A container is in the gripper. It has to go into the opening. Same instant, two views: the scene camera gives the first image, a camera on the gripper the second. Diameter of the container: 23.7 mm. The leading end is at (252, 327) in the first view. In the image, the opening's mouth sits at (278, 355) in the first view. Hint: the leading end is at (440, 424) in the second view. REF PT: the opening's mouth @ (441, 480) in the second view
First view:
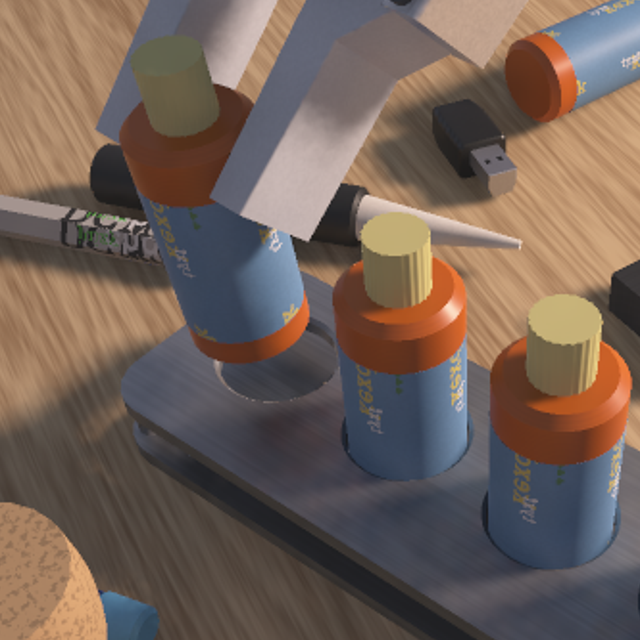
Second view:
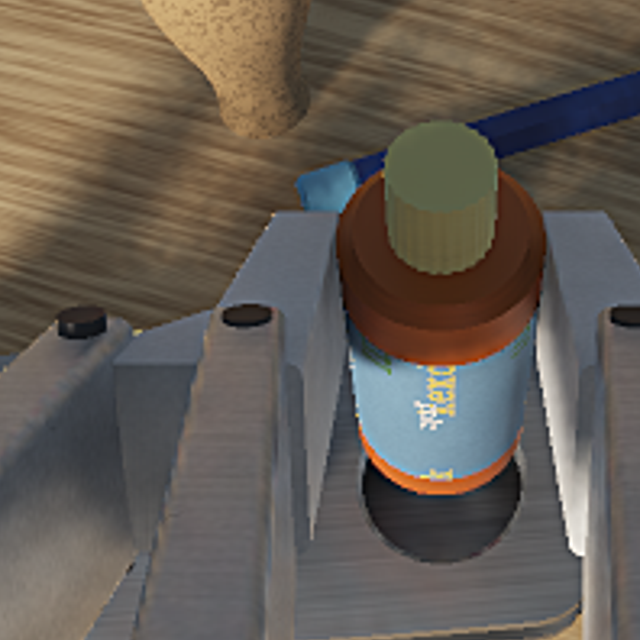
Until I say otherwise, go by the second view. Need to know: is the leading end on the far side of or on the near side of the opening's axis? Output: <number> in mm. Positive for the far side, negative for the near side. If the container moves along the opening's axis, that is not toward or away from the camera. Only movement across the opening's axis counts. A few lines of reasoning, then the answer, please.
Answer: The second view: leading end at (440, 424), opening at (441, 480)
The first view: leading end at (252, 327), opening at (278, 355)
Let g be the gap along the axis, d the offset away from the second view's camera, and s the offset to the right in the second view
s ≈ 1.0 mm
In the second view it looks 8.1 mm out along the axis: 0.31 g + 0.95 d - 0.01 s = 8.1
In the first view it looks 6.5 mm out along the axis: 0.71 g - 0.48 d + 0.51 s = 6.5
Solving: g = 11.6 mm, d = 4.7 mm
So: 4.7
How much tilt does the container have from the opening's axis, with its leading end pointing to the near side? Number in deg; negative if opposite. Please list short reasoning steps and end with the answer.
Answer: If it were straight, the container would be seen about 20° from end-on
It's seen about 25° from end-on
Its tail end leans 25 - 20 = 5° to the far side, so its leading end points to the near side
So: 5
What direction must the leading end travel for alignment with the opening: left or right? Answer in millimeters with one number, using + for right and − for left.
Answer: -1.0
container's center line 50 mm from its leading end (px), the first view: (188, 124)
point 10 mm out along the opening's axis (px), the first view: (272, 321)
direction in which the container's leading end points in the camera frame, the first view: [0.05, 0.66, 0.75]
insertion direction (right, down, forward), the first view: [-0.03, 0.68, 0.73]
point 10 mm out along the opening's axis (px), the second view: (438, 459)
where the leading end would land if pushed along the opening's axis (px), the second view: (443, 450)
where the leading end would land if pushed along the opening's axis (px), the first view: (259, 367)
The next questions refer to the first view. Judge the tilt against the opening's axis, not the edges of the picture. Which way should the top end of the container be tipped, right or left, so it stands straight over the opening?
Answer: It should be tipped right.
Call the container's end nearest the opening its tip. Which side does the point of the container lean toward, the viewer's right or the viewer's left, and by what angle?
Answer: The viewer's right, 5°
